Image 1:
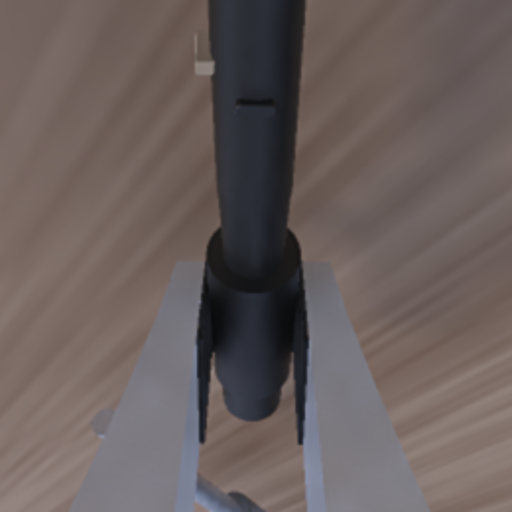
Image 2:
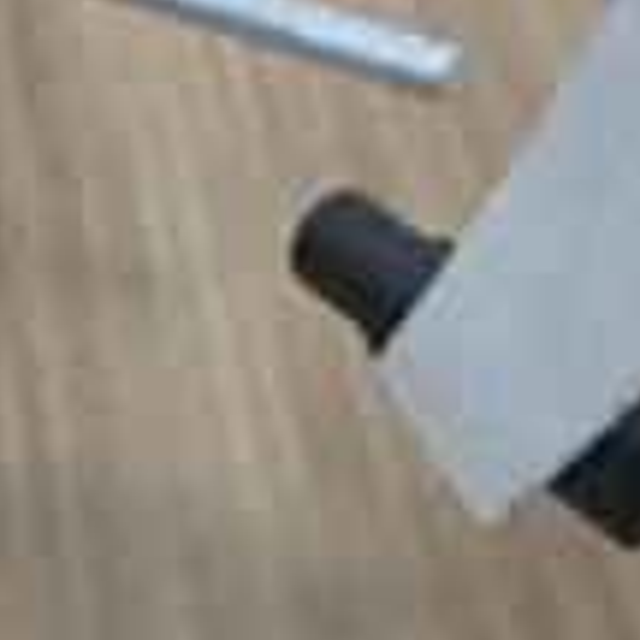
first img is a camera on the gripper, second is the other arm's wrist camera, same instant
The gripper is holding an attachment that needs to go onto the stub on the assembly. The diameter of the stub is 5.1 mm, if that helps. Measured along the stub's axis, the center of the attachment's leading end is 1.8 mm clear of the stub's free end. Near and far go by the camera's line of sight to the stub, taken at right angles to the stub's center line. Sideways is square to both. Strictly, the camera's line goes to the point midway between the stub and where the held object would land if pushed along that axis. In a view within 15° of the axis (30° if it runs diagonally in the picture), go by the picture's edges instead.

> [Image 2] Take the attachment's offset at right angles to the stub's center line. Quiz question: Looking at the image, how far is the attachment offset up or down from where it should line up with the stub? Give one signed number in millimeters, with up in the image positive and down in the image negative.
-16 mm
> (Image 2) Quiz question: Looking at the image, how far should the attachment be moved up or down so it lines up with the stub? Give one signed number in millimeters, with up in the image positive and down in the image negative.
+16 mm
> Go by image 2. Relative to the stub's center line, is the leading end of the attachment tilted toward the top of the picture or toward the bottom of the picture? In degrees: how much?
13° up
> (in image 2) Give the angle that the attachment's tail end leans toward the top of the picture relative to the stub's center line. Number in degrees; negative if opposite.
-13
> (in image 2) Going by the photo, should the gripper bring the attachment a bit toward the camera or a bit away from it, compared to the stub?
A bit away from the camera, 23 mm.
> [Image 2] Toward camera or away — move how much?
23 mm away from the camera.
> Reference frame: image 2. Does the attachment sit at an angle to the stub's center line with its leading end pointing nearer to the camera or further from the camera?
further
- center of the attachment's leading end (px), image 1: [252, 396]
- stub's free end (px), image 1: [104, 421]
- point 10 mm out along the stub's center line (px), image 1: [72, 399]
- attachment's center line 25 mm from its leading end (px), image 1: [253, 314]
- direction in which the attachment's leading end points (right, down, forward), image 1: [-0.01, 0.48, 0.88]
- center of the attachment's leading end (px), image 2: [329, 235]
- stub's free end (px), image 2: [453, 79]
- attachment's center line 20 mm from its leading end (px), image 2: [494, 358]
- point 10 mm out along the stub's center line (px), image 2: [554, 111]
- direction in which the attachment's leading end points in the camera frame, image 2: [-0.65, -0.59, 0.48]
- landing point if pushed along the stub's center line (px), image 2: [310, 229]
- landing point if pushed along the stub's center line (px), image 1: [256, 400]
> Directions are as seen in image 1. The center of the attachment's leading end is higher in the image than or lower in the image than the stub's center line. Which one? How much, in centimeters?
1.9 cm higher
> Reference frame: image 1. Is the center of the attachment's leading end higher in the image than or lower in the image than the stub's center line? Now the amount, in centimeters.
1.9 cm higher
